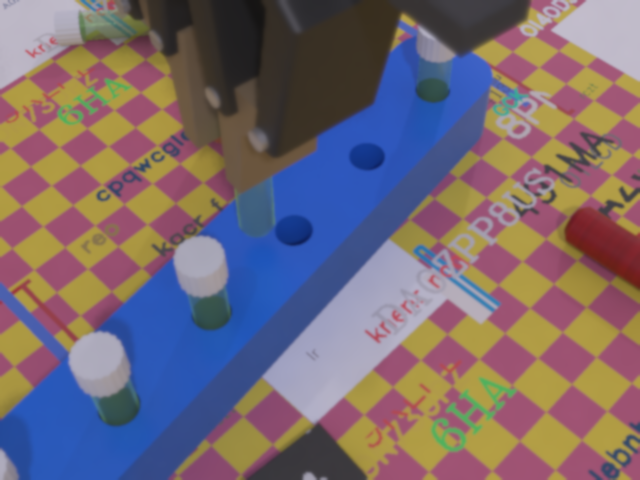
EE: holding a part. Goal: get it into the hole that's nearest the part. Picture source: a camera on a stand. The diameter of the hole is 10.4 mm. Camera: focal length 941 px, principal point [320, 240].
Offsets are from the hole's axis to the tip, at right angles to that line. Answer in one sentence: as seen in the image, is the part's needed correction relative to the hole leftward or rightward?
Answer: Its needed correction is rightward.
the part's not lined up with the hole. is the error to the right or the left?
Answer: to the left
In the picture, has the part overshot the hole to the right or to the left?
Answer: It has overshot to the left.
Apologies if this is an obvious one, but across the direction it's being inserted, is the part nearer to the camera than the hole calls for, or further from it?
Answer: nearer
